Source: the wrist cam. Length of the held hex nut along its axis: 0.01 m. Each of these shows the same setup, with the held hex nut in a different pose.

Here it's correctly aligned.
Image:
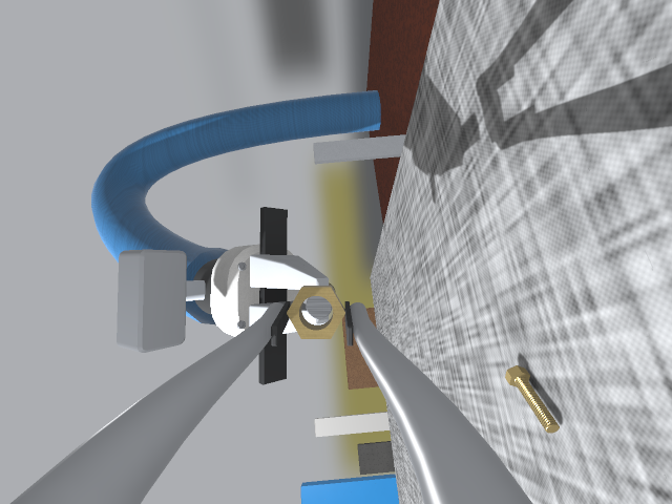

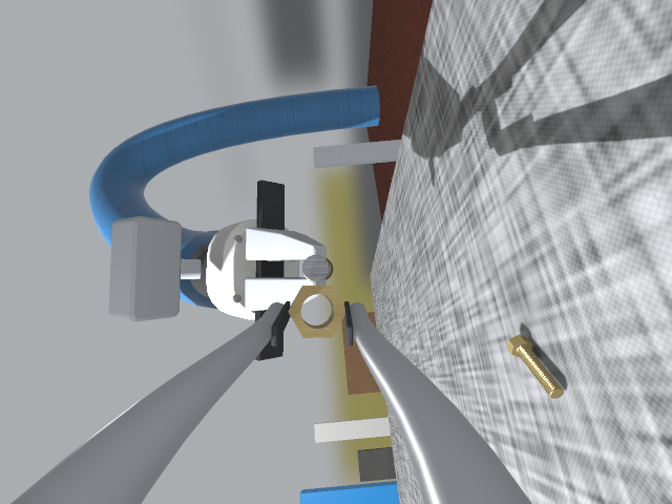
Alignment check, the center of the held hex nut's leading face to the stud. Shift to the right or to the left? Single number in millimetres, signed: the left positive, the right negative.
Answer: 1
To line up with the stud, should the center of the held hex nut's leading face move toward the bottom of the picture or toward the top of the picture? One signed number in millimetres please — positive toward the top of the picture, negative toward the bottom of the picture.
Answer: 17
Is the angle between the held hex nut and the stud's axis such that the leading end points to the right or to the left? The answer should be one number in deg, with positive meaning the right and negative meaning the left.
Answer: -8
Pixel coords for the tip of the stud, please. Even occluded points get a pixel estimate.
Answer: (315, 268)
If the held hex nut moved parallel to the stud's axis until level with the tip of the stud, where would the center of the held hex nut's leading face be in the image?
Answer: (316, 307)
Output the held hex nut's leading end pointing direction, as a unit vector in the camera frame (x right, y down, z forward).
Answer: [-0.14, 0.10, 0.98]

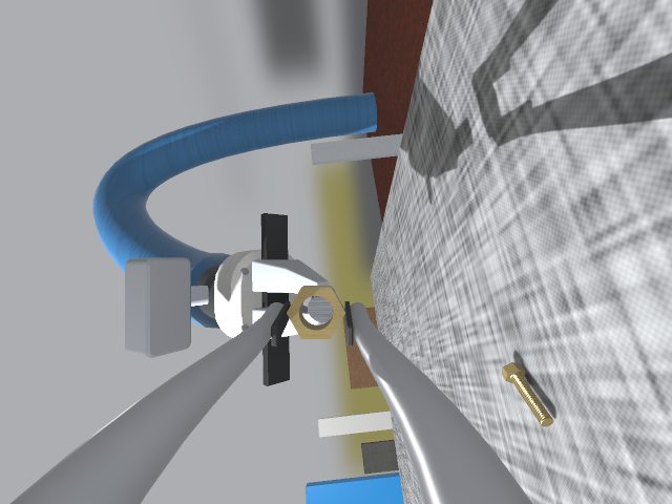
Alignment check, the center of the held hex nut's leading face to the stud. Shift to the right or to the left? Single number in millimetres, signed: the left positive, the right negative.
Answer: 0
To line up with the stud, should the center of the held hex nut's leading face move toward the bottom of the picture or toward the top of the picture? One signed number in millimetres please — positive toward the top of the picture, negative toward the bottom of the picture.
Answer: -2
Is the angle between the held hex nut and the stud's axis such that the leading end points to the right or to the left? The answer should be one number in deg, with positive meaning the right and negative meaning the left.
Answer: 0
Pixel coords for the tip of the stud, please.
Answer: (320, 309)
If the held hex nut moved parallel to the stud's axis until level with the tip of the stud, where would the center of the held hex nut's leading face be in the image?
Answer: (319, 304)
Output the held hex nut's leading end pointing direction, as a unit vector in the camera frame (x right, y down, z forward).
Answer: [0.00, 0.04, 1.00]

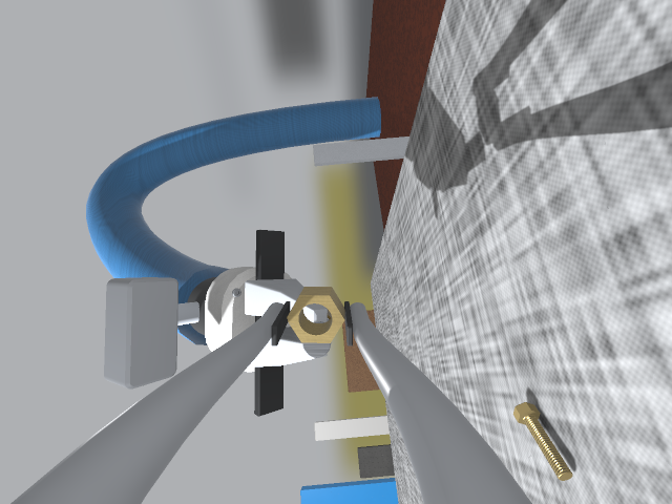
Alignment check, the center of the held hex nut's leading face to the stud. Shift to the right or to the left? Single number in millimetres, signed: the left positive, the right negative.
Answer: 1
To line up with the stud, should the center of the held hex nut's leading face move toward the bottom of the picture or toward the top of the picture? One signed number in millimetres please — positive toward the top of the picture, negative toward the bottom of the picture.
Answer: -15
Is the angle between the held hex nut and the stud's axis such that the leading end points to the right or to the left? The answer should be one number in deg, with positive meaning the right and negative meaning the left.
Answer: 4
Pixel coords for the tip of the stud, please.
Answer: (316, 343)
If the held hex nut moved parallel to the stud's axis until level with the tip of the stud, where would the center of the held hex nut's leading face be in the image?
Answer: (319, 308)
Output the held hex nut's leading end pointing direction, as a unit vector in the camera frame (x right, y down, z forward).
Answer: [0.07, -0.22, 0.97]

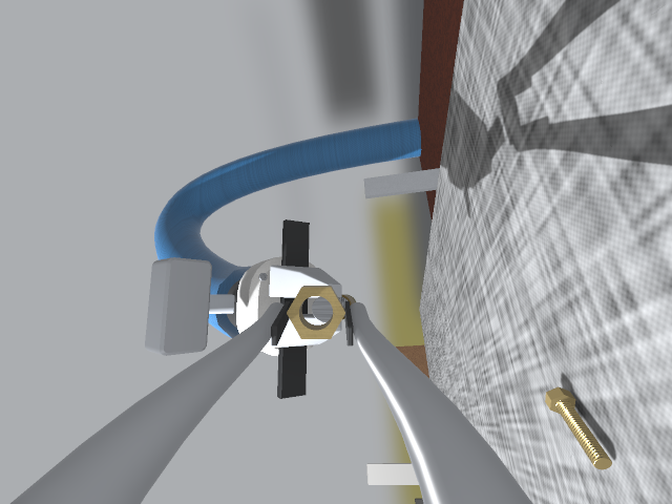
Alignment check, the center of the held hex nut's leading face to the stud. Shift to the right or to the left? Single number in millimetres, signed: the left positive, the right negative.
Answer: -1
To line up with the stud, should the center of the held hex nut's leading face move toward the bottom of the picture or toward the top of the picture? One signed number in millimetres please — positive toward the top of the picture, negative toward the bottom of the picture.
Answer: 0
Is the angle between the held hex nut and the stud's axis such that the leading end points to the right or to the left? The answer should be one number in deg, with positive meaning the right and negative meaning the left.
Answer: -9
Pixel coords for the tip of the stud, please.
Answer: (324, 308)
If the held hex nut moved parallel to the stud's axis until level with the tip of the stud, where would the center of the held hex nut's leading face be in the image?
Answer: (321, 308)
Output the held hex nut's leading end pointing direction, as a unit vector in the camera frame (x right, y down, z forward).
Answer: [0.00, 0.04, 1.00]

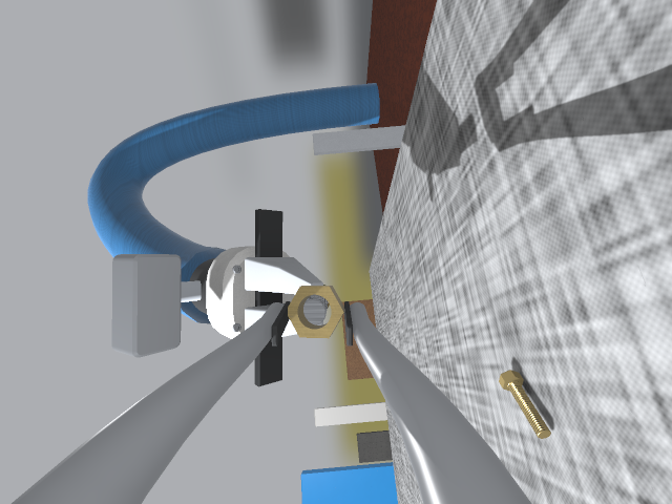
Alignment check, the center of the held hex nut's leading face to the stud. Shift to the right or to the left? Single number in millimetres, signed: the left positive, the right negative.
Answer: 3
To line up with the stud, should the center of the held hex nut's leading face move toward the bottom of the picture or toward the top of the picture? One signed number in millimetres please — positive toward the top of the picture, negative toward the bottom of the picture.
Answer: -3
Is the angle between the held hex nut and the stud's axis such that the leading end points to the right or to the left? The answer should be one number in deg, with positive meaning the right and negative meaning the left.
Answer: 7
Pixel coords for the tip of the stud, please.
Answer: (312, 312)
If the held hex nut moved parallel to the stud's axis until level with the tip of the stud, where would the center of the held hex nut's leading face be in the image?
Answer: (320, 305)
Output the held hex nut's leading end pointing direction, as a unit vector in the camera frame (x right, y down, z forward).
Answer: [0.11, 0.08, 0.99]

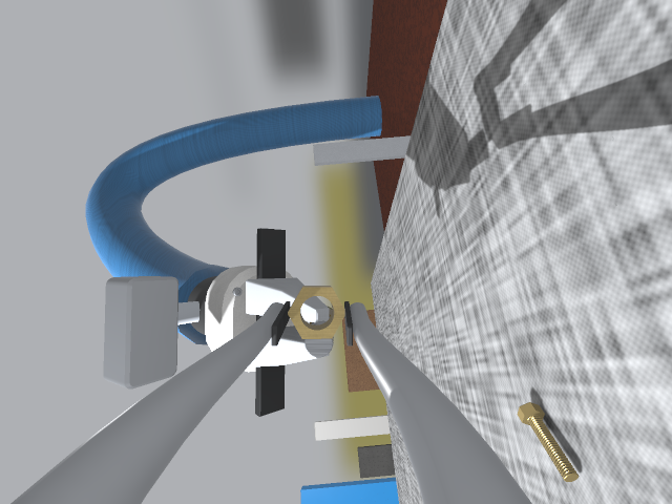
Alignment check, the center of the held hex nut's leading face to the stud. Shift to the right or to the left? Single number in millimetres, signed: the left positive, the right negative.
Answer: -1
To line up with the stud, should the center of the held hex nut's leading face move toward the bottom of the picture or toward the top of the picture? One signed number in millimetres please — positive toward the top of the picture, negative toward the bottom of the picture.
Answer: -14
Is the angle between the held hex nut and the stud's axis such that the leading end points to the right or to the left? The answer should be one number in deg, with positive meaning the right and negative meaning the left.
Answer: -5
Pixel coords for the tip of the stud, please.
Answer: (318, 343)
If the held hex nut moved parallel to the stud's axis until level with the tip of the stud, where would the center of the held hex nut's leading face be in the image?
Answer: (316, 308)
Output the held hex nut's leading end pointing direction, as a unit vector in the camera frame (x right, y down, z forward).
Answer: [-0.09, 0.04, 1.00]

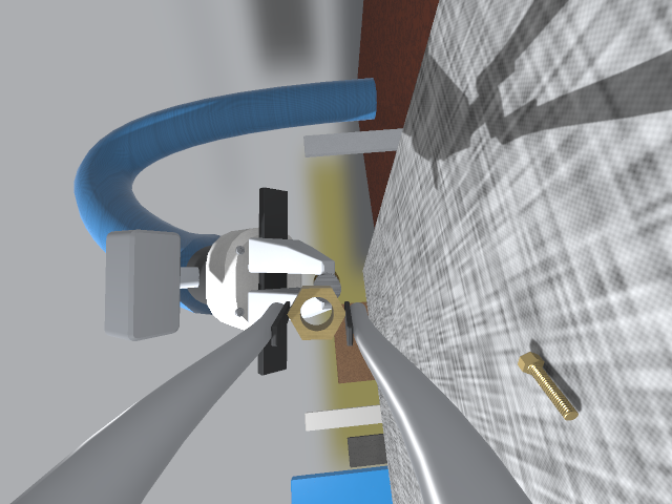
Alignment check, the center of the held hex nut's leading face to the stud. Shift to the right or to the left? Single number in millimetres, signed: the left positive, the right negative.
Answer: -4
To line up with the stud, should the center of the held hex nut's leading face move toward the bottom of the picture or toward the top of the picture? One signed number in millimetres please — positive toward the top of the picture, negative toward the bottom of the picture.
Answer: 8
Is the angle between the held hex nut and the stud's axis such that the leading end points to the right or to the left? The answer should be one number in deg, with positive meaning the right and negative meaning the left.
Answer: -3
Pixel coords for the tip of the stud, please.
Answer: (327, 288)
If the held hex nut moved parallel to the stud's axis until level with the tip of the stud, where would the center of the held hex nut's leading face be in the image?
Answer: (316, 309)
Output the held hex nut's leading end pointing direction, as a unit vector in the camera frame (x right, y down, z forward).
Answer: [-0.09, 0.00, 1.00]
